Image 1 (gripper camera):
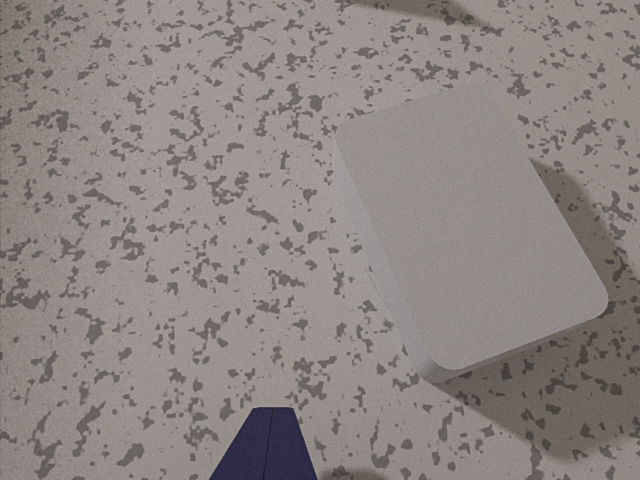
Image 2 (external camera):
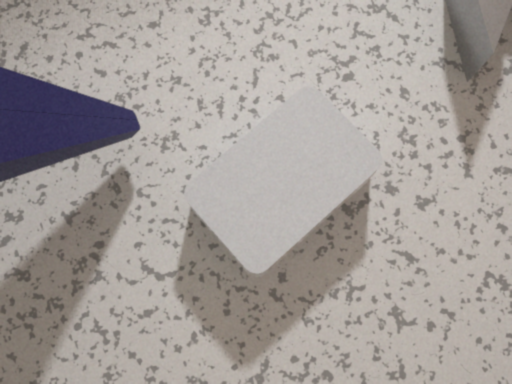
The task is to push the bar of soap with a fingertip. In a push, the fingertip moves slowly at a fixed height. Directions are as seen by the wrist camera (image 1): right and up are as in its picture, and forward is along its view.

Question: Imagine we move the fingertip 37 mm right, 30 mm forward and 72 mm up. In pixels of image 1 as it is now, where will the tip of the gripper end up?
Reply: (398, 160)

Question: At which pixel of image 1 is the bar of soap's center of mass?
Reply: (453, 227)

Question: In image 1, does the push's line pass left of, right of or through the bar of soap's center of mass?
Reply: Left of it

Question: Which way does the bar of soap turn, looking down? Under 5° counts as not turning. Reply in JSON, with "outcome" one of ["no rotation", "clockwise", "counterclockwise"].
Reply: {"outcome": "clockwise"}
